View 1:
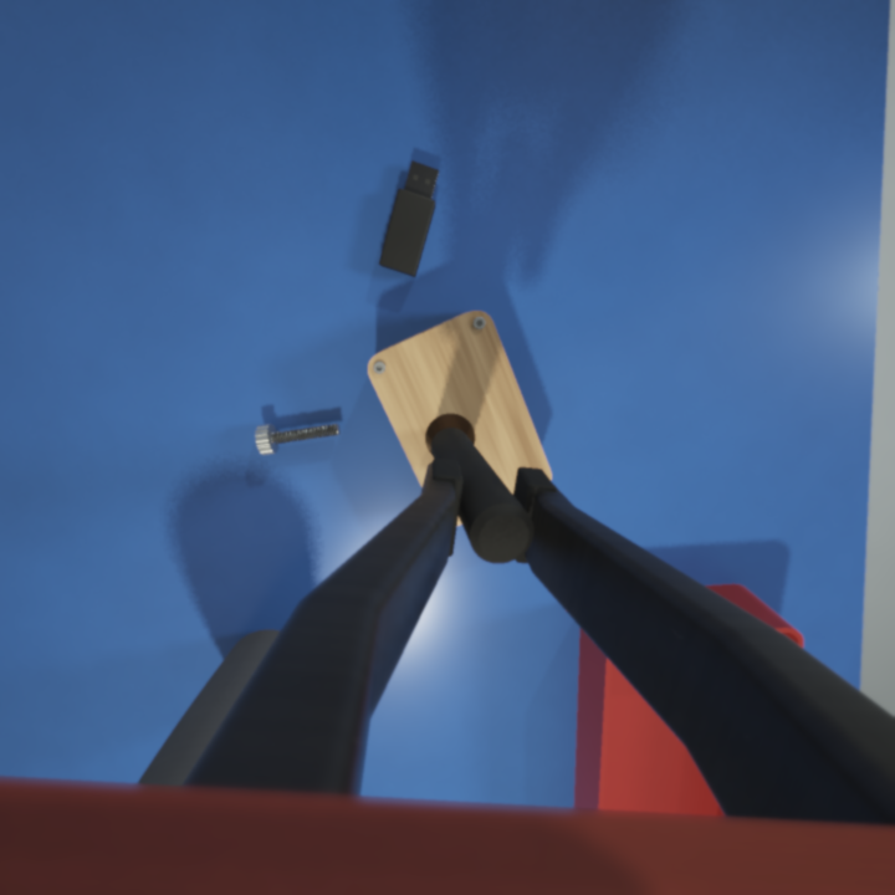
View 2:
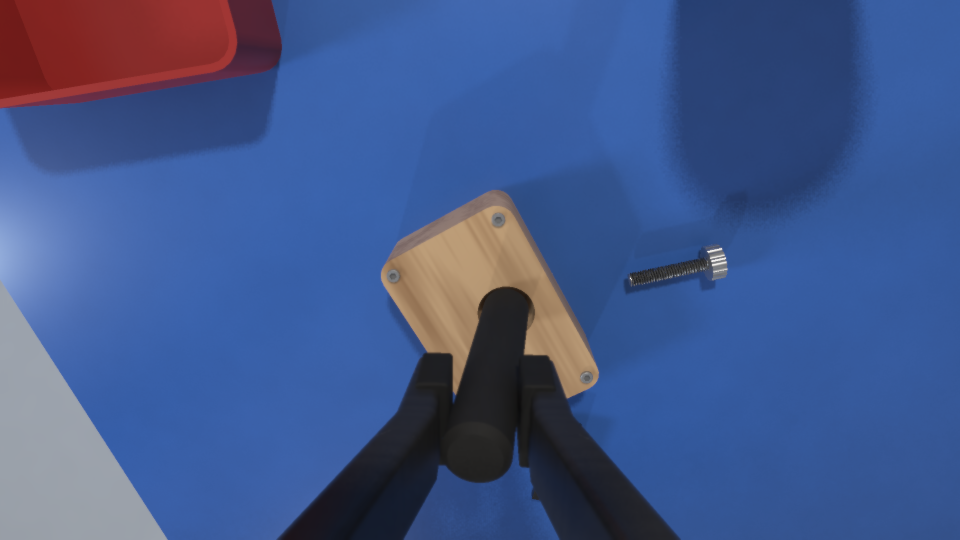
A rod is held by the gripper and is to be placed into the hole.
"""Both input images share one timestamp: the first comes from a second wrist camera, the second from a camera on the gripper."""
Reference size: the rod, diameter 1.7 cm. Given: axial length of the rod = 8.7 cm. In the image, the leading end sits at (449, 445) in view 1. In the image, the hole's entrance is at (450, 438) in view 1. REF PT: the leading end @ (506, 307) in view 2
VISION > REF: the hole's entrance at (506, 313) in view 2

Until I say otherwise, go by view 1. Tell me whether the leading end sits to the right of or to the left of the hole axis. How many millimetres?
Left, 0.3 mm
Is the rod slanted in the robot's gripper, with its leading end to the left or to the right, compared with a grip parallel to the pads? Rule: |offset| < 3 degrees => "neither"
Left
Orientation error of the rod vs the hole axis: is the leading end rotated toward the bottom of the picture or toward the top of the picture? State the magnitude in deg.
Up, 1 degree
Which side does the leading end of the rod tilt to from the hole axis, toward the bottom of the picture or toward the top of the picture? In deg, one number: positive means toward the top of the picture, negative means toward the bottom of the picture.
1
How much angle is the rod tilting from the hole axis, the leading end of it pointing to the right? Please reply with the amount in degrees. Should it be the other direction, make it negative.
-6
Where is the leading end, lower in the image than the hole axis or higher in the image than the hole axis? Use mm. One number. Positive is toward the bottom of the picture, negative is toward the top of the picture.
3.0
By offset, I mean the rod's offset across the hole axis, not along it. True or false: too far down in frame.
True
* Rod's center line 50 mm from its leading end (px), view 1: (473, 486)
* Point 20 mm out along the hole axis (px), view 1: (452, 450)
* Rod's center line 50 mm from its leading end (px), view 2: (492, 375)
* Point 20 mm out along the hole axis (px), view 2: (507, 336)
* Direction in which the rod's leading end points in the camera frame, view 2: [0.13, -0.33, 0.94]
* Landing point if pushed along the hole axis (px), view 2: (506, 305)
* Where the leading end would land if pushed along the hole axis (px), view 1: (449, 444)
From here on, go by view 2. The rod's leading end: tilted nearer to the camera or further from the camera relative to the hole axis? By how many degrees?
Further, 1 degree
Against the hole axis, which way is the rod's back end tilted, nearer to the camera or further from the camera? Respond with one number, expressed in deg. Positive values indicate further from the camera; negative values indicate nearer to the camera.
-1
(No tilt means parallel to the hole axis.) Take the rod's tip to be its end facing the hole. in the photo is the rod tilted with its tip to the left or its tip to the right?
right
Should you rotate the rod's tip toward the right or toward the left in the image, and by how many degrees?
Toward the left, 6°
